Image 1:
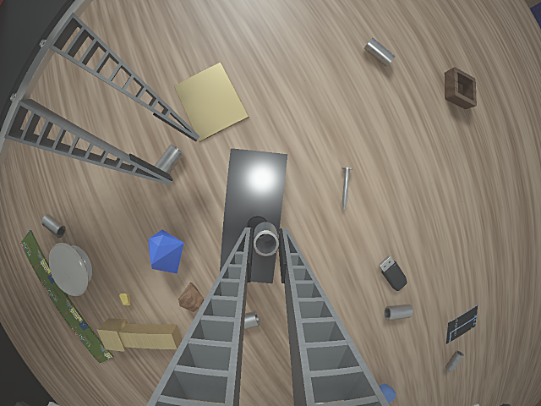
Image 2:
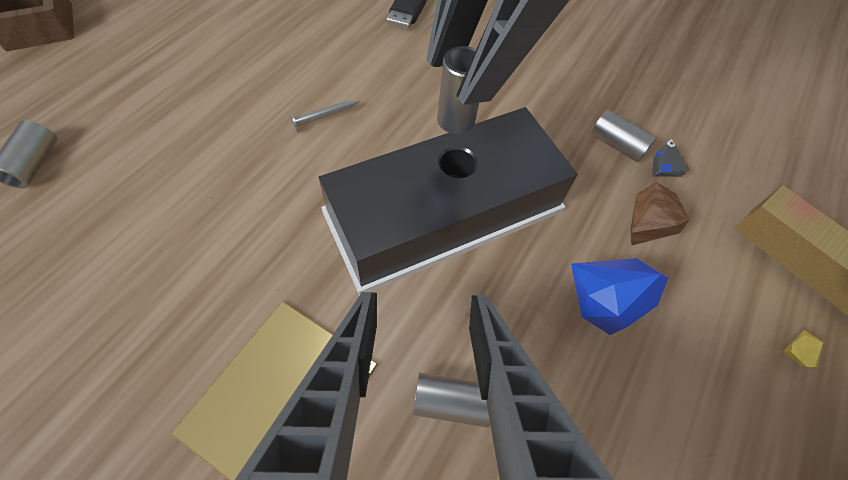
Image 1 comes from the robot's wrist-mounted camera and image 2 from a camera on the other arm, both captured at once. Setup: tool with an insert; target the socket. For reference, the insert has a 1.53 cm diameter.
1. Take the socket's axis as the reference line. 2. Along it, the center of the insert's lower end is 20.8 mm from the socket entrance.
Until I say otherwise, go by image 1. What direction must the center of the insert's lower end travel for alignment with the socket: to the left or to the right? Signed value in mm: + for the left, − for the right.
6
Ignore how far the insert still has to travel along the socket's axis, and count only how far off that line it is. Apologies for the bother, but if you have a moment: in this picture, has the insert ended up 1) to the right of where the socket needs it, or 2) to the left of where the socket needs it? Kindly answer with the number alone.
1
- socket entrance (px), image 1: (257,227)
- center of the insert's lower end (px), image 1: (265,233)
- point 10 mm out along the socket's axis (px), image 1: (257,230)
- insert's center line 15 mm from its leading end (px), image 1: (265,238)
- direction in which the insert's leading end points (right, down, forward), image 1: [-0.02, -0.08, 1.00]
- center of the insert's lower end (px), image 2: (456,119)
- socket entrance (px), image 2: (458,162)
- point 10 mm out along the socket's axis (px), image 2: (461,146)
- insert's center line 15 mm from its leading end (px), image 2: (460,90)
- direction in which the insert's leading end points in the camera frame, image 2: [-0.05, 0.48, 0.87]
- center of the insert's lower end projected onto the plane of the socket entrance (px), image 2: (450,153)
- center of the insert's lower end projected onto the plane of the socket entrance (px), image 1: (265,227)
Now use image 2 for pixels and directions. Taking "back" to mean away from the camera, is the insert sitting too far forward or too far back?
too far back
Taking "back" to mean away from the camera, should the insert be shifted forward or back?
forward
